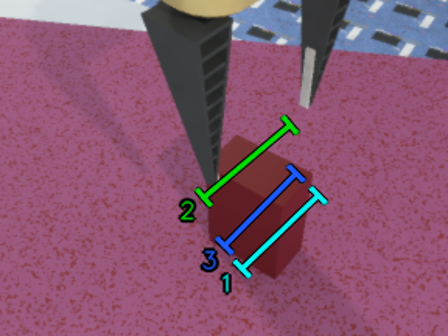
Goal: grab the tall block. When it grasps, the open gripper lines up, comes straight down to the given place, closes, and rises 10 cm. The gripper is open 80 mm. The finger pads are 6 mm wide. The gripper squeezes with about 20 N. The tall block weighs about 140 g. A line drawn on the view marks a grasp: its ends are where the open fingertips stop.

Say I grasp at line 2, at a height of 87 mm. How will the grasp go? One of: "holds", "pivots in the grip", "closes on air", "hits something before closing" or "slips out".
closes on air
